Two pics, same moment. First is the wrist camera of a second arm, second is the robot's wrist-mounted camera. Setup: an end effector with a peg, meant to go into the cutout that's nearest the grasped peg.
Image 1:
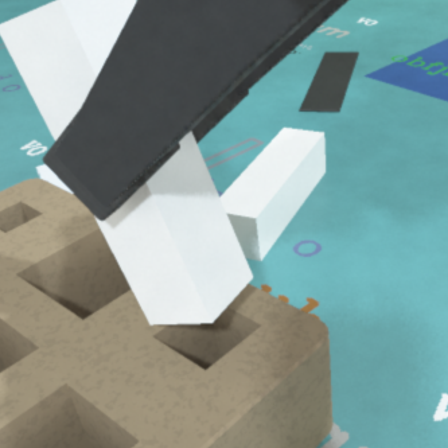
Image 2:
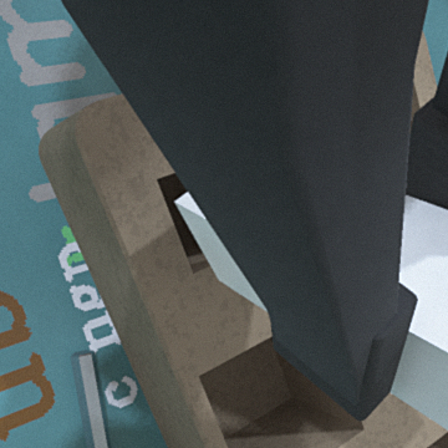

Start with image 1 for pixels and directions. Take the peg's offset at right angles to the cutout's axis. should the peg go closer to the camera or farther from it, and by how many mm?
closer to the camera, 1.0 mm
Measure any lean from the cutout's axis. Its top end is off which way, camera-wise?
Away from the camera.
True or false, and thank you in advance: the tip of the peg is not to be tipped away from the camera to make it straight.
False
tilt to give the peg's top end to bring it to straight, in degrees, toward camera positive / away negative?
+15°
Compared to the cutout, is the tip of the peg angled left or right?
Right.
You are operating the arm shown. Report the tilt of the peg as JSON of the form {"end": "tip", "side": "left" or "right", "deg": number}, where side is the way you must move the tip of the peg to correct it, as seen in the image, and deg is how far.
{"end": "tip", "side": "left", "deg": 13}
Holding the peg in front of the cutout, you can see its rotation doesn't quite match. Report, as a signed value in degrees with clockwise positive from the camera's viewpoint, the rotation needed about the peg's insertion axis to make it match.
+15 degrees
